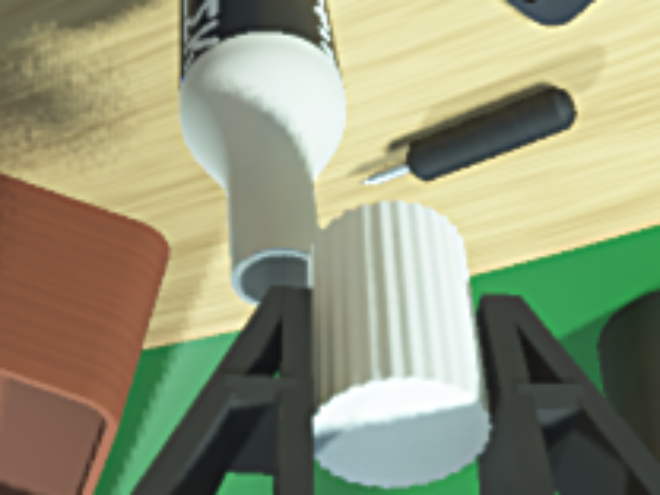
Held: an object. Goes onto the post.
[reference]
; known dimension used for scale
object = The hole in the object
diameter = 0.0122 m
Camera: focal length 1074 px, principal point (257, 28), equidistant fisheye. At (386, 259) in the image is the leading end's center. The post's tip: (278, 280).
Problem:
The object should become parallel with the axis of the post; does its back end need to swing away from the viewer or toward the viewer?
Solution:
Away
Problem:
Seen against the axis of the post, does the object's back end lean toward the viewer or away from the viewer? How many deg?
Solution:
6.3 degrees toward
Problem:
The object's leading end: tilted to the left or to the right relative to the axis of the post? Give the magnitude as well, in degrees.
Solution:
4.7 degrees right
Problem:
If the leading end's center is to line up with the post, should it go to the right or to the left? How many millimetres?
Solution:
12.2 mm left
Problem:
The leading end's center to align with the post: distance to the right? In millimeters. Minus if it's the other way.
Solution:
-12.2
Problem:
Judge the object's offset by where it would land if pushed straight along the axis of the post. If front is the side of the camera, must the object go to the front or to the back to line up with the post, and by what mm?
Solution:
To the back, 12.4 mm.
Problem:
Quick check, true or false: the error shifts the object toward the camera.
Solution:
True
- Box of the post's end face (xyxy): [230, 248, 326, 310]
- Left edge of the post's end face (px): (231, 286)
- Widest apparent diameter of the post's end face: 96 px
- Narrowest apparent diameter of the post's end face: 60 px
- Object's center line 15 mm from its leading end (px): (394, 368)
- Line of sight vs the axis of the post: 50.2 degrees
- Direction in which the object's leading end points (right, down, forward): [0.04, -0.52, 0.86]
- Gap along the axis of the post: 9.6 mm
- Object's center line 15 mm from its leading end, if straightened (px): (408, 377)
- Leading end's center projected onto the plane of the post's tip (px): (374, 194)
